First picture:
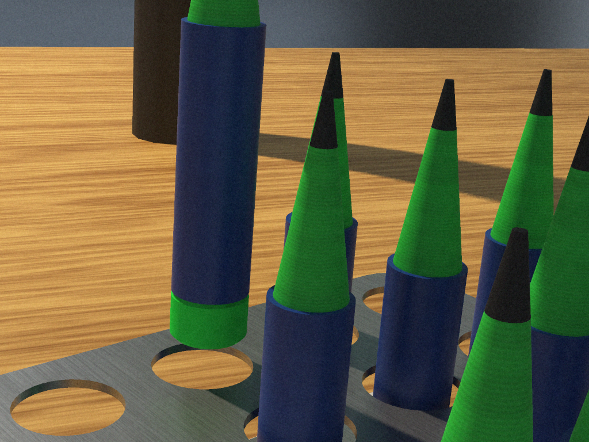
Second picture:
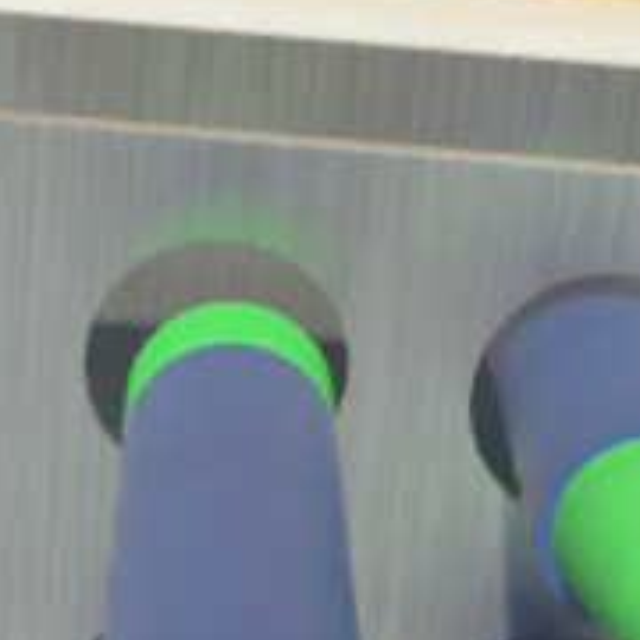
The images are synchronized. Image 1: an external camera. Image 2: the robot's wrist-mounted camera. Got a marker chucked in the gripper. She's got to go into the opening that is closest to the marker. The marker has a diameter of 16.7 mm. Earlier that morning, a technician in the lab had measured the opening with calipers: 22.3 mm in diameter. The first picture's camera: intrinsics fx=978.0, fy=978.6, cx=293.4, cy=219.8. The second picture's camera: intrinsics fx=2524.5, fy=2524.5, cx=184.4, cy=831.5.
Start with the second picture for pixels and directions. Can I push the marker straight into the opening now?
Yes. It's lined up and straight, so push it straight in.
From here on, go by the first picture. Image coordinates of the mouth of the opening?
(202, 364)
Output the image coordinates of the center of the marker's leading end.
(208, 334)
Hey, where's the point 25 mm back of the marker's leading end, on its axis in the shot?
(213, 225)
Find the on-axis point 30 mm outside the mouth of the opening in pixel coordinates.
(208, 235)
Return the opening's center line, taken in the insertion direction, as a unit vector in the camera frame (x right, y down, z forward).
[-0.07, 0.95, 0.31]
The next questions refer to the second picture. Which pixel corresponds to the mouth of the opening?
(216, 370)
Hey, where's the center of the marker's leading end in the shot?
(229, 399)
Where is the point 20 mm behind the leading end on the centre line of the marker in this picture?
(230, 489)
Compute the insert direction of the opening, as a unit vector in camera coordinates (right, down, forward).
[0.02, -0.49, 0.87]
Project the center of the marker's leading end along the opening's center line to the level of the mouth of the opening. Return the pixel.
(230, 371)
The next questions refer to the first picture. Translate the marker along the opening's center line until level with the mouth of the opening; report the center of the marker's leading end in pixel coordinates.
(206, 363)
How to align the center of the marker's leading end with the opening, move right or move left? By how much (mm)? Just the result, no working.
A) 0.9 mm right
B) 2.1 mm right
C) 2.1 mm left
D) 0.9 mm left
D
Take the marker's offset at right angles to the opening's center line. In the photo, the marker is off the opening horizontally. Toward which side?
The right side
